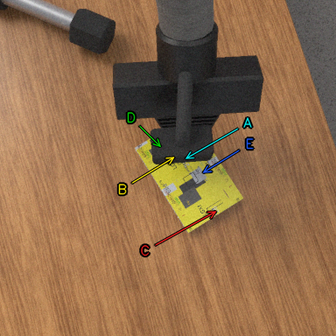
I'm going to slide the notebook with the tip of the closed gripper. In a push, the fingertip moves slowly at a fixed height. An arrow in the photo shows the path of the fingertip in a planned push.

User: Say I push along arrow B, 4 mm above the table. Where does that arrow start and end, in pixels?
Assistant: From [132, 182] to [173, 157]

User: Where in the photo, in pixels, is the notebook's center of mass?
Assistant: [188, 173]

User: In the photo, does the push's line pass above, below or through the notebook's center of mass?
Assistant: Above it

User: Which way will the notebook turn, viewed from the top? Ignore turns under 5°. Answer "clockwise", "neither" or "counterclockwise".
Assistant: clockwise
